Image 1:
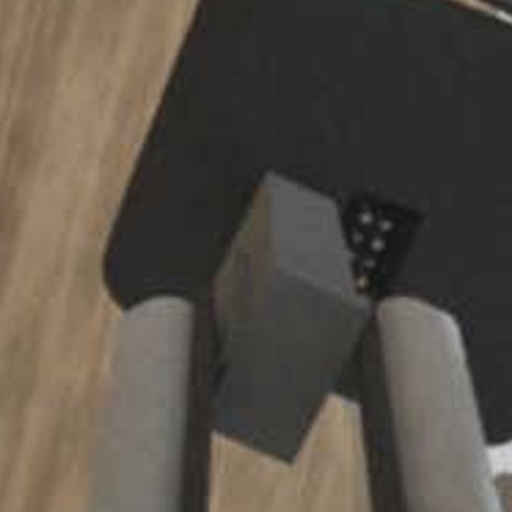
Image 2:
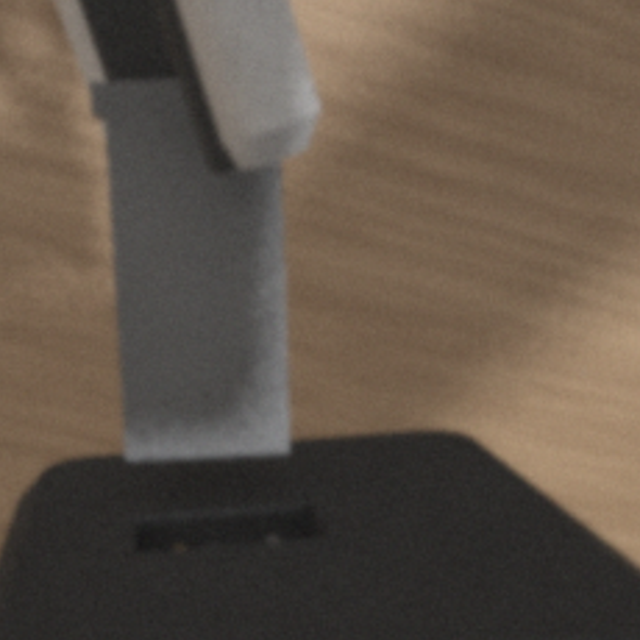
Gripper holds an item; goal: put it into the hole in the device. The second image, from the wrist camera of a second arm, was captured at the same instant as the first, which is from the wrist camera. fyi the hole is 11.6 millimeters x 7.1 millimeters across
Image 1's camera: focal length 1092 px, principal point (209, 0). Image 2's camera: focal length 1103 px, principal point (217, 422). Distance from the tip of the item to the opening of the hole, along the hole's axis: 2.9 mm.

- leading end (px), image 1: (274, 238)
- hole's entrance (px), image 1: (365, 256)
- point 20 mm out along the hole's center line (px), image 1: (392, 362)
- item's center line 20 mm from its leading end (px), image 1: (282, 339)
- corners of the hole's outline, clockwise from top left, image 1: (353, 187), (425, 214), (377, 324), (306, 298)
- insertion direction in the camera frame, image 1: [0.04, -0.16, 0.99]
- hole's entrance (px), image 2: (226, 526)
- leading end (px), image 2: (207, 447)
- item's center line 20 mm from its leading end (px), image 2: (194, 152)
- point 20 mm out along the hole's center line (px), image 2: (206, 201)
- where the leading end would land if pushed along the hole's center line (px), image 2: (210, 487)
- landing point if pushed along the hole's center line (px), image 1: (274, 226)
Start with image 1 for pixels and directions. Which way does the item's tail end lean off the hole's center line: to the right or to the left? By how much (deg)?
right, 1°
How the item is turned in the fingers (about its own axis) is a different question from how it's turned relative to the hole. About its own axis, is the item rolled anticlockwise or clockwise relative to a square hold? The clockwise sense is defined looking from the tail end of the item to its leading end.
clockwise
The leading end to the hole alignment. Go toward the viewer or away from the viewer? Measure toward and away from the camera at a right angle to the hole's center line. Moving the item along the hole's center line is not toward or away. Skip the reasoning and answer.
away
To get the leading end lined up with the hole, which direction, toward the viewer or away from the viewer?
away
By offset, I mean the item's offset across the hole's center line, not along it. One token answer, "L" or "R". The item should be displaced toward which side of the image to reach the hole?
R
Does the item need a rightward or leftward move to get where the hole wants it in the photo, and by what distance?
Rightward, 8 mm
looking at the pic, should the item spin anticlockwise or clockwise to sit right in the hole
anticlockwise
